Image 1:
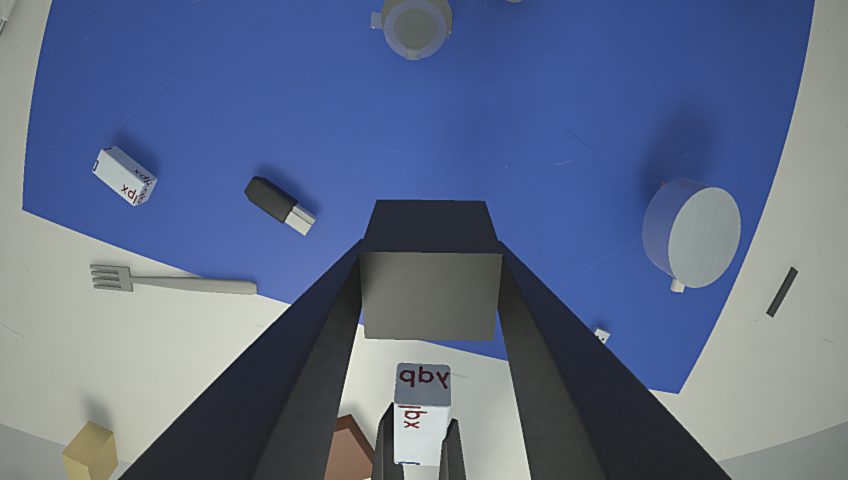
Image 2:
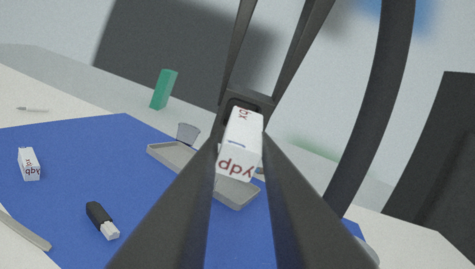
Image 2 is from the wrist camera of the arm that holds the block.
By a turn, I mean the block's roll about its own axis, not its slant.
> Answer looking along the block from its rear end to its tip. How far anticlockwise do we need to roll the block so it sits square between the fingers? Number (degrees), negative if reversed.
19
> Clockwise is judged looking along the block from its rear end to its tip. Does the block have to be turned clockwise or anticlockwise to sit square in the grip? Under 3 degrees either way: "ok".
anticlockwise
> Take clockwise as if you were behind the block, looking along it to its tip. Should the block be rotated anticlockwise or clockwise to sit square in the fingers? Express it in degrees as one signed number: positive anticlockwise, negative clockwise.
19
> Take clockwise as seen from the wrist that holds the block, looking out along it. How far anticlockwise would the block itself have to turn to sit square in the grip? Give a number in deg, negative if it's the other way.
19
